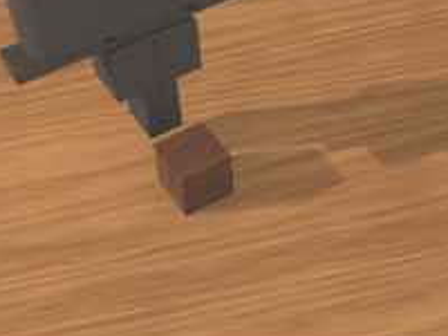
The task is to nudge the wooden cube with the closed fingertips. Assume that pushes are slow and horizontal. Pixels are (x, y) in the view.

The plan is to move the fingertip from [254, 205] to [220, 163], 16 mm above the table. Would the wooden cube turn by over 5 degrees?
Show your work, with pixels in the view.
In the view, it goes mostly up.
The center of mass is at [194, 168]. Projected to the push's height, it's at [193, 161].
The push's line passes right of the center of mass.
Pushing up, right of the center of mass, turns it counterclockwise.
Answer: Yes
